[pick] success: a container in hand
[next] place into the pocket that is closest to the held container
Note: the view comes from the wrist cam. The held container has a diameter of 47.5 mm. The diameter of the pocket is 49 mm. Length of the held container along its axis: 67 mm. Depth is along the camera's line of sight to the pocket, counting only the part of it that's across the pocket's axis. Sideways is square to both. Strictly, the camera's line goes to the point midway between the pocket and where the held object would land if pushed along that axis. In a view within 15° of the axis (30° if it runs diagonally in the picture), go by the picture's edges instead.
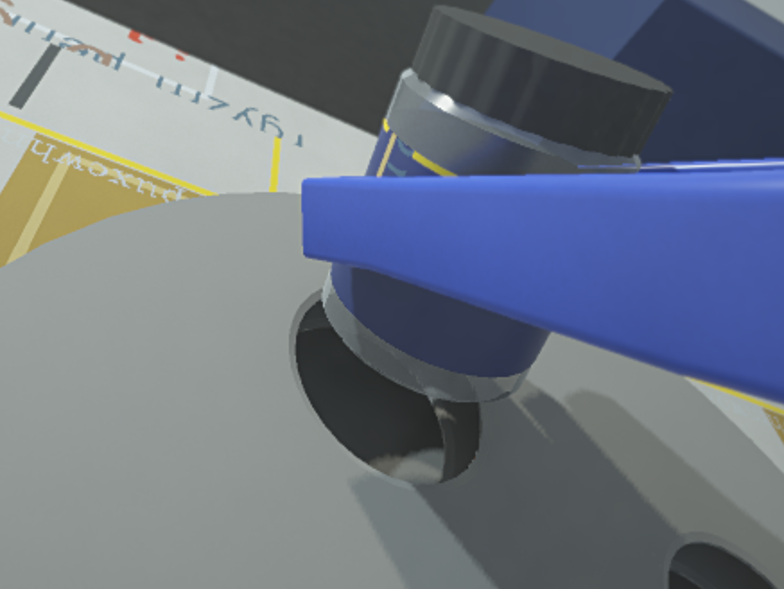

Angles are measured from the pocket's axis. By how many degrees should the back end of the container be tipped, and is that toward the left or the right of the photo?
15.9°, toward the right.
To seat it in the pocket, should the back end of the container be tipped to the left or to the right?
right
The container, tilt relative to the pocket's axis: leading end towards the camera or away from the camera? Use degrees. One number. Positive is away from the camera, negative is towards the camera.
-6.3
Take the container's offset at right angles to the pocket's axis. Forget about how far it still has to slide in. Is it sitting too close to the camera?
No
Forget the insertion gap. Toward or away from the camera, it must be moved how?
Toward the camera
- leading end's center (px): x=420, y=332
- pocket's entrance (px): x=393, y=375
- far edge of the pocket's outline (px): x=437, y=328
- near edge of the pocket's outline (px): x=337, y=435
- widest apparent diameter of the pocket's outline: 226 px
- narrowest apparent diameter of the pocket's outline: 146 px
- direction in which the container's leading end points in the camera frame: [-0.29, 0.87, 0.39]
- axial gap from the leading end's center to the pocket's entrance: 11 mm
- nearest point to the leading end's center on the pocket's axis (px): x=419, y=348
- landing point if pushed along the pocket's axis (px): x=394, y=359
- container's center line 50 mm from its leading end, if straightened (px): x=568, y=173
